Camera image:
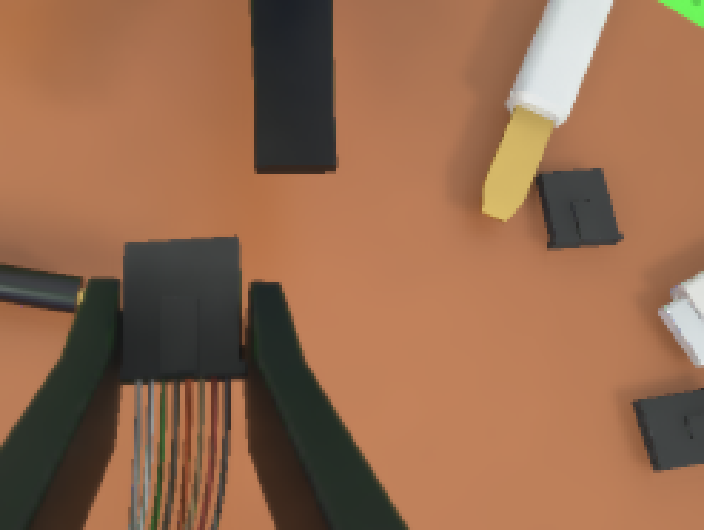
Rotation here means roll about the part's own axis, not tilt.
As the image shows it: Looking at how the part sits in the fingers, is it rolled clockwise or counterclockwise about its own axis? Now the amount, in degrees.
Counterclockwise, 10 degrees
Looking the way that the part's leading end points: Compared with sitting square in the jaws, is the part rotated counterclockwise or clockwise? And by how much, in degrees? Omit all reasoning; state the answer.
Counterclockwise, 10 degrees
